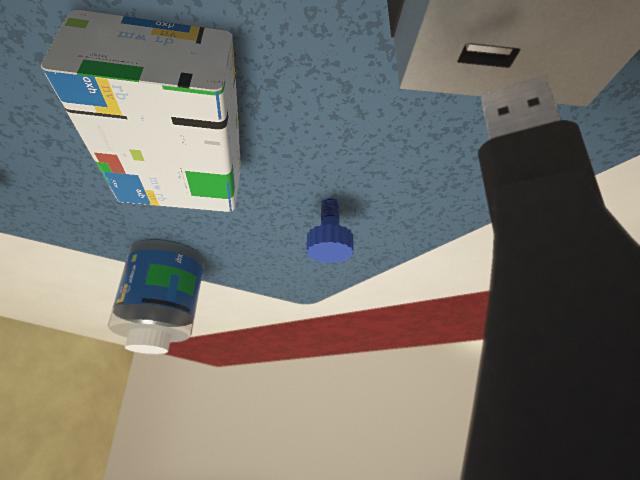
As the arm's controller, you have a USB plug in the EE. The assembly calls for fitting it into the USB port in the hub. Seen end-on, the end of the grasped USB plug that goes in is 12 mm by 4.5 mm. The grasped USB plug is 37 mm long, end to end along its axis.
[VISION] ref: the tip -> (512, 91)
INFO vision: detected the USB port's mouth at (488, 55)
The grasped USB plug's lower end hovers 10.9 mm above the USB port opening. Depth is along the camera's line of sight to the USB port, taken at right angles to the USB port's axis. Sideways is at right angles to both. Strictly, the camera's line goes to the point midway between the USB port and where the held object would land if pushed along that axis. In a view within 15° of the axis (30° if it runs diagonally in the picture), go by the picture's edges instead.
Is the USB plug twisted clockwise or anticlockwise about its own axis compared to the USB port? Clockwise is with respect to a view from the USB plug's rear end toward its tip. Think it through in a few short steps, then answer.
Across its tip, its midline runs from (481, 101) to (546, 81)
Matched to the USB port, that would run from (484, 89) to (540, 93)
So it's rolled about 32° anticlockwise
Answer: Anticlockwise
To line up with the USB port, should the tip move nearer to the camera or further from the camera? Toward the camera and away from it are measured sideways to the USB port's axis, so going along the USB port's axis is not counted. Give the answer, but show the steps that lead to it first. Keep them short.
Tip at (512, 91), USB port at (488, 55)
Gap along the axis ≈ 10.9 mm
Pushed straight in, it lands at (501, 56)
Its miss has a component of 6.6 px further from the camera
Scale that way ≈ 3.6 px/mm
Offset = 6.6 / 3.6 = 1.8 mm
Answer: Nearer
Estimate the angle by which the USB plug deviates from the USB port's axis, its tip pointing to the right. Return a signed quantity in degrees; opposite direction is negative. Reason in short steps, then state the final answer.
Tip at (512, 91)
20 mm back along its center line: (534, 175)
If it were straight, that would be at (537, 169)
The difference has a component of 4.3 px to the left
At about 6.38 px/mm, that's 4.3 / 6.38 = 0.7 mm
Its rear end leans asin(0.7 / 20) = 2° that way, so its tip points to the right
Answer: 2
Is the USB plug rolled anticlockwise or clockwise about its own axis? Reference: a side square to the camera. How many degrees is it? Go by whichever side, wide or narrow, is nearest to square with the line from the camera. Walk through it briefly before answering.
Across its tip, its midline runs from (481, 101) to (546, 81)
Square to the camera, that would run from (481, 103) to (545, 79)
So it's rolled about 7° clockwise
Answer: Clockwise, 7°
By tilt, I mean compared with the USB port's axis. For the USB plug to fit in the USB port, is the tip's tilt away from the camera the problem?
No
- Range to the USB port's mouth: 10.0 cm
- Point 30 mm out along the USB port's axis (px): (520, 164)
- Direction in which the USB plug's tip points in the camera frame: [0.00, -0.92, 0.39]
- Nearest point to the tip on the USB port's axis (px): (498, 90)
